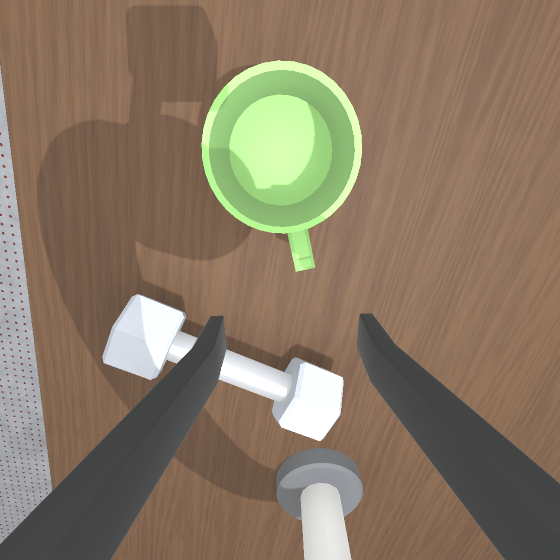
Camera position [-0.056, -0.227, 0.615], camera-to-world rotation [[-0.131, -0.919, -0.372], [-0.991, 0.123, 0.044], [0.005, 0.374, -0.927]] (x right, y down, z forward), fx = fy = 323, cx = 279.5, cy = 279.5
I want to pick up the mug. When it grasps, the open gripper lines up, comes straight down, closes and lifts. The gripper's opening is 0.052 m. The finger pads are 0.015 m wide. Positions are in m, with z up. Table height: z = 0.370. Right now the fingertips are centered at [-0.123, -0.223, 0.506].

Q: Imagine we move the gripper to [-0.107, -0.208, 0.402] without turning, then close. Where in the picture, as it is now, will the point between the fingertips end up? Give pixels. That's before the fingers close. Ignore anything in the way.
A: [259, 233]

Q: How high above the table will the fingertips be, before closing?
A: 0.032 m

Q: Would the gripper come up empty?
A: Yes.

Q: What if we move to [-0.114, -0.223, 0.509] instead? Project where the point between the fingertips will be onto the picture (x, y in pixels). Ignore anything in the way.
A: [288, 316]

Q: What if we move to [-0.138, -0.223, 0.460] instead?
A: [291, 311]

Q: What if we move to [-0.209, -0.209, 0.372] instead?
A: [280, 338]

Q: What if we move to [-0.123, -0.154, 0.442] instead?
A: [169, 288]

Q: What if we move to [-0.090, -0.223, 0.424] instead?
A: [279, 212]

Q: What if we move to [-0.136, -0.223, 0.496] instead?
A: [294, 347]

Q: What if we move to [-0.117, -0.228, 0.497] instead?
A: [301, 307]

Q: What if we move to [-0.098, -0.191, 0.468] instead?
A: [215, 252]
